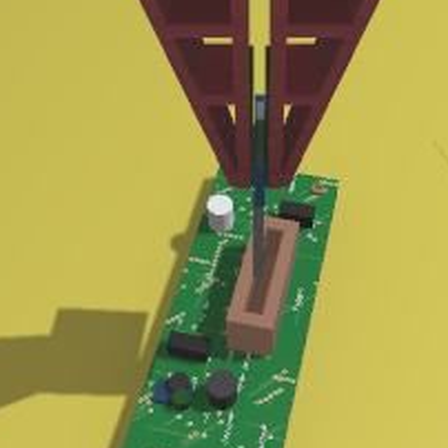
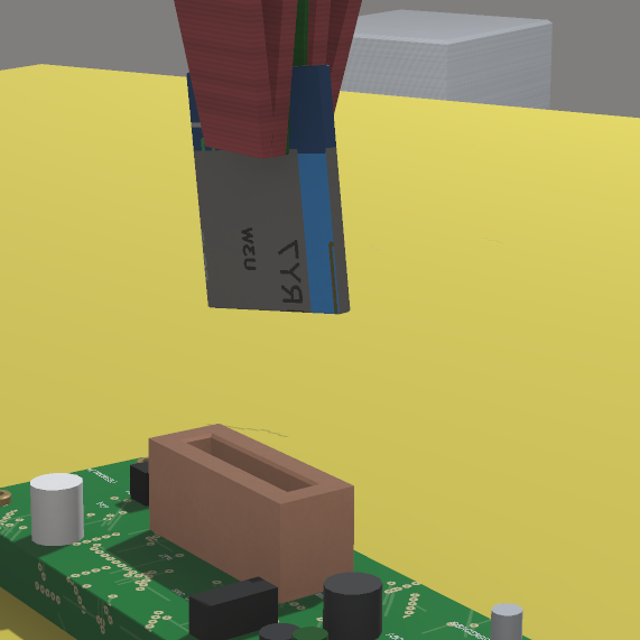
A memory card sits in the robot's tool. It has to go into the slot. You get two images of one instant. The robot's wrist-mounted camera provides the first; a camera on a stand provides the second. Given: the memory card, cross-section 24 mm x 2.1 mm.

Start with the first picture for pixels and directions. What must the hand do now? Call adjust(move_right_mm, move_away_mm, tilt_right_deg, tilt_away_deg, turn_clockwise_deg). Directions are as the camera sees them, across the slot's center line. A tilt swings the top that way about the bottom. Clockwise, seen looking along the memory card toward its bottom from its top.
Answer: adjust(1.7, 7.3, -1, -8, 13)
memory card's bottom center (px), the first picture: (257, 238)
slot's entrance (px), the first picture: (264, 268)
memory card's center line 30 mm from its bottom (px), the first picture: (259, 136)
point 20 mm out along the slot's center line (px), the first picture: (265, 221)
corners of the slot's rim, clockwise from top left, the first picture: (267, 227), (282, 230), (261, 313), (244, 310)
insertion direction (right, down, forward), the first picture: [0.00, 0.65, 0.76]
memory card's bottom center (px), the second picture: (277, 309)
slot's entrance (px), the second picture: (247, 461)
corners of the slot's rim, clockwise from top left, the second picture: (184, 440), (210, 434), (315, 483), (288, 490)
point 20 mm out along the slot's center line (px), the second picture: (247, 321)
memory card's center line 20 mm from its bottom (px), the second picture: (264, 159)
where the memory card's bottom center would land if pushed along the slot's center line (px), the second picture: (277, 475)
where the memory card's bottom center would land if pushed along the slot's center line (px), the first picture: (257, 292)
